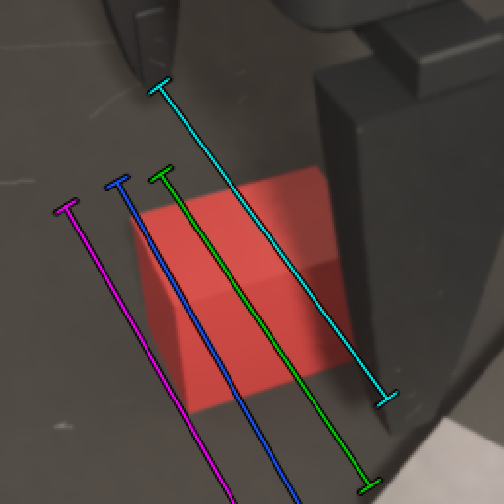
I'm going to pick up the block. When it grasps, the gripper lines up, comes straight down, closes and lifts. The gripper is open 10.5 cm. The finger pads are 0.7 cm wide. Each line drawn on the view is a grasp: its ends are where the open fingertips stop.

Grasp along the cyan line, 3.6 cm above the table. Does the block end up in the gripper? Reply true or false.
false
